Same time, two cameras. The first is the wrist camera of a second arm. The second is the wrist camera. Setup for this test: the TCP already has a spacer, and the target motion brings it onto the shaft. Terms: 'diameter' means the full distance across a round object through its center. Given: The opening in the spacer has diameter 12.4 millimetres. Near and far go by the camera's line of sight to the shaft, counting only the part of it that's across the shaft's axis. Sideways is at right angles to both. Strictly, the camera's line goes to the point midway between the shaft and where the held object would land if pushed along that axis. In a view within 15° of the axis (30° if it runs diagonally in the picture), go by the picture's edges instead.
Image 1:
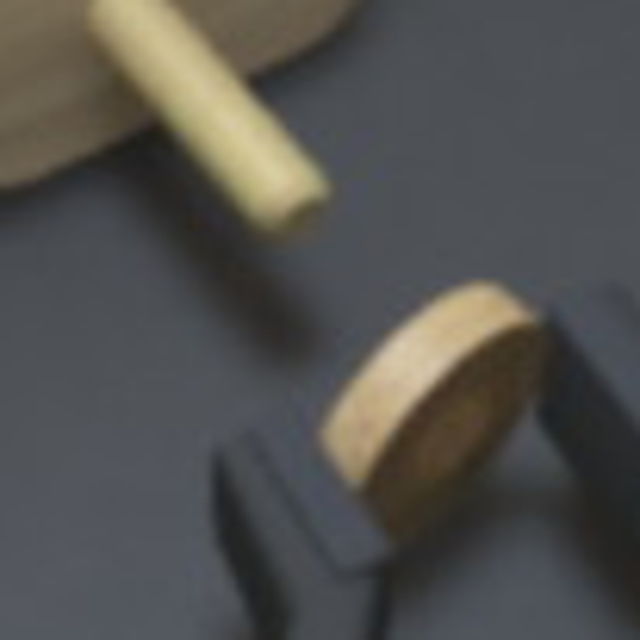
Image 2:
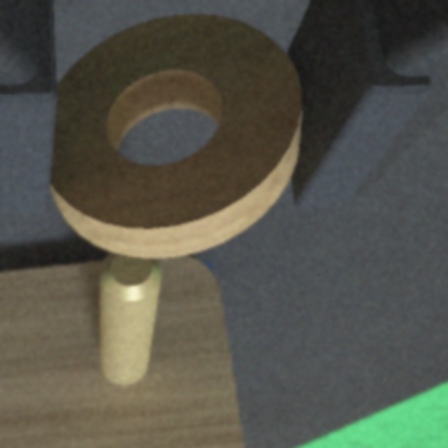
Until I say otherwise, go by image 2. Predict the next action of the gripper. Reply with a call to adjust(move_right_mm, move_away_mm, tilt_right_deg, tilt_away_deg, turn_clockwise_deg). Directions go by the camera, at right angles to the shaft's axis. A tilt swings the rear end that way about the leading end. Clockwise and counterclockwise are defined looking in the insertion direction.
adjust(-3.3, -2.0, 11, -2, 0)
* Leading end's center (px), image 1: [407, 400]
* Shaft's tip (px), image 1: [302, 218]
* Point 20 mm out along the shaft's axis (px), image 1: [414, 348]
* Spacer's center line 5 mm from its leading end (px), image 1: [443, 432]
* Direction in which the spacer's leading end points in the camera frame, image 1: [-0.70, -0.53, 0.48]
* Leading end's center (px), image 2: [169, 152]
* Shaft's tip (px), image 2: [131, 268]
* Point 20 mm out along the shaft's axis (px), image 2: [137, 185]
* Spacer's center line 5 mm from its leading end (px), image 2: [164, 122]
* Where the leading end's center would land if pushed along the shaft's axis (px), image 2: [155, 257]
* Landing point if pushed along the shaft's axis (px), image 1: [273, 242]
